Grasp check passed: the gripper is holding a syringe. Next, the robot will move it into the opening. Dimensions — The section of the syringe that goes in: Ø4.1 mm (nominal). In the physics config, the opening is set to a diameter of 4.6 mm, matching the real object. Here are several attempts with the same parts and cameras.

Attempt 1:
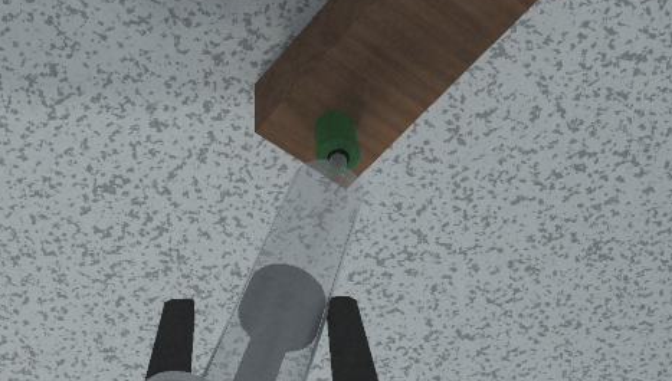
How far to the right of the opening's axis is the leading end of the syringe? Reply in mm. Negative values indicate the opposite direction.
0.1
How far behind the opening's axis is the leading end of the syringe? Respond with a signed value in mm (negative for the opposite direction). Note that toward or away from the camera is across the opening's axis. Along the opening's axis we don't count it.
0.1
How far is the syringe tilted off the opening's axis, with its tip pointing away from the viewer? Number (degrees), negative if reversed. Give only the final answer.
5.1
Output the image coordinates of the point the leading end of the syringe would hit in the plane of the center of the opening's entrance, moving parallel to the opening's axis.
(338, 158)

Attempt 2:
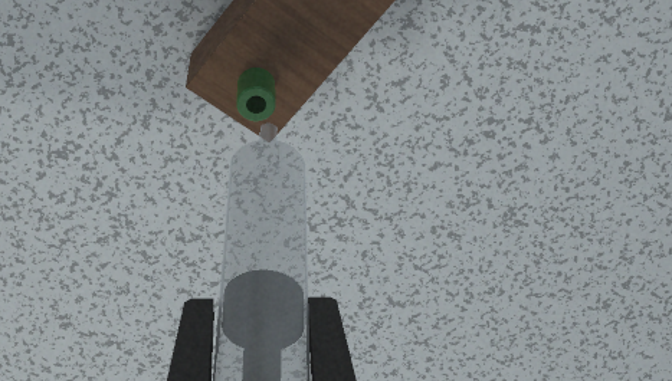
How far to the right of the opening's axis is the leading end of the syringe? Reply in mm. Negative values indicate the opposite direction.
2.6
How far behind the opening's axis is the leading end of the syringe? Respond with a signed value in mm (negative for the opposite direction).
-7.7
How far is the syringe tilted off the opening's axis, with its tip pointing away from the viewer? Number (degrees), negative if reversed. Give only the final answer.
-11.4
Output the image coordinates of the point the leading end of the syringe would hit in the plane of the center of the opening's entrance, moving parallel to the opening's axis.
(267, 74)

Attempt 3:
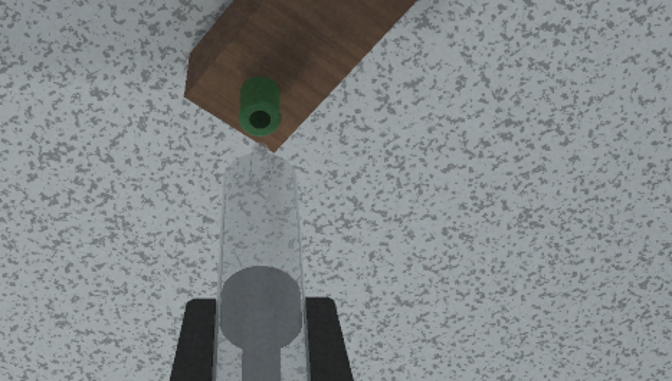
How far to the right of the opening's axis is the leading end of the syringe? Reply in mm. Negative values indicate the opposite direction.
-0.1
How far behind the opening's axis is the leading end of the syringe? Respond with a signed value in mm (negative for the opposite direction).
0.1
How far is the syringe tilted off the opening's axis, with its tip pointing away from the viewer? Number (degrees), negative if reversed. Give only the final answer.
0.0
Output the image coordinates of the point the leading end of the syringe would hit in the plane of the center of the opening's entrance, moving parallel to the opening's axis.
(259, 120)

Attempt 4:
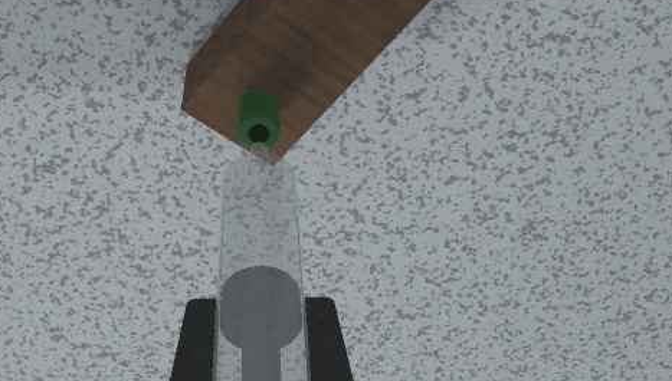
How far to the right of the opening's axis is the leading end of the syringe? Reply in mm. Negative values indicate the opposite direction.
0.0
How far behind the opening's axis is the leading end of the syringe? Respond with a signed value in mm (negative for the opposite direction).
0.0
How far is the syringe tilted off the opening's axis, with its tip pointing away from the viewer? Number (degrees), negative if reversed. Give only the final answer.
0.0
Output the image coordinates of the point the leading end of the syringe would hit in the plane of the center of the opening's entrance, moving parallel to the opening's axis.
(258, 133)

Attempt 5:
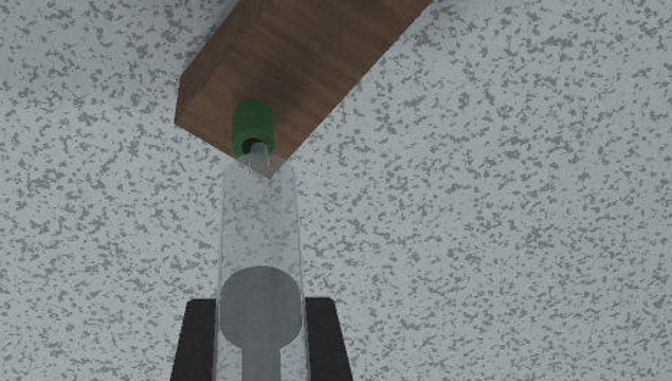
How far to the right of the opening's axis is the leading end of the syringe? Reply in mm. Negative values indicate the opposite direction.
1.3
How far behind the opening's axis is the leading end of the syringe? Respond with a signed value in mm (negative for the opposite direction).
-0.1
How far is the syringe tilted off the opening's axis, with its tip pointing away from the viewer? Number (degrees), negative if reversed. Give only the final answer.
0.0
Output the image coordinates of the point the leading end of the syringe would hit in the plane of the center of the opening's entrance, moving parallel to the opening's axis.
(259, 147)

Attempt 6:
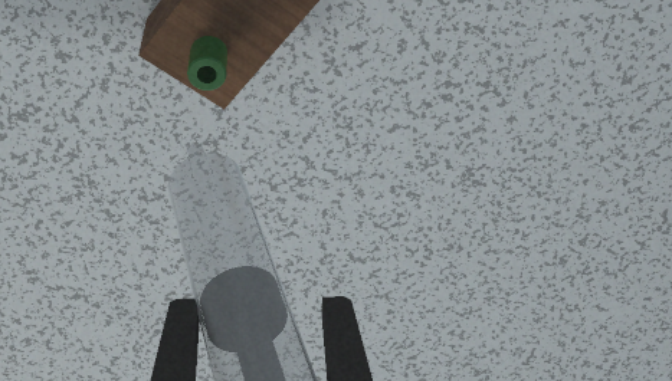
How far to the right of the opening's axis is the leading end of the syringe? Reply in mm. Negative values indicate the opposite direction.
-1.0
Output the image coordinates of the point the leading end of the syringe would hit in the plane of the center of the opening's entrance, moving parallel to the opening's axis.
(202, 74)

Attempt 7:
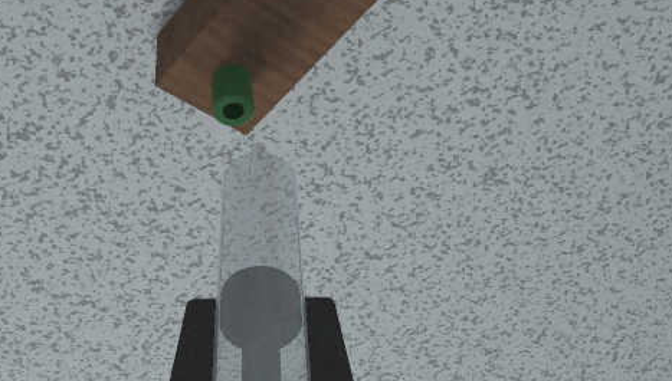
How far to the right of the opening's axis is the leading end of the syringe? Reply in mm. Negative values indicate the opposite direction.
4.7
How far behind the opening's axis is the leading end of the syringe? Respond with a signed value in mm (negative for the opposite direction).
0.6
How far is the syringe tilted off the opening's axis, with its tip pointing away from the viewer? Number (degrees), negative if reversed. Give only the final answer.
7.1
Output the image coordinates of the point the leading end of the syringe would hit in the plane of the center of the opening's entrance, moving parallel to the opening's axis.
(255, 111)

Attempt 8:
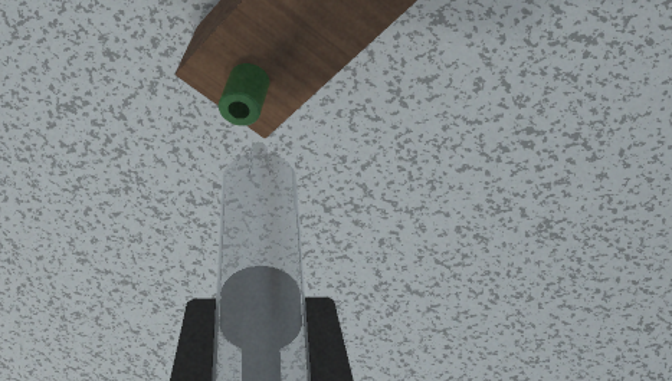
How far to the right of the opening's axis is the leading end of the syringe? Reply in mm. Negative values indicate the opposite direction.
6.4
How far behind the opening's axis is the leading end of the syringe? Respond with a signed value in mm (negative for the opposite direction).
1.5
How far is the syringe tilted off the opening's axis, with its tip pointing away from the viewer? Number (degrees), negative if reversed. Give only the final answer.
8.9
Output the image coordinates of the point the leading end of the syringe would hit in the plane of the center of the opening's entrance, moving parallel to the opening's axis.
(266, 125)
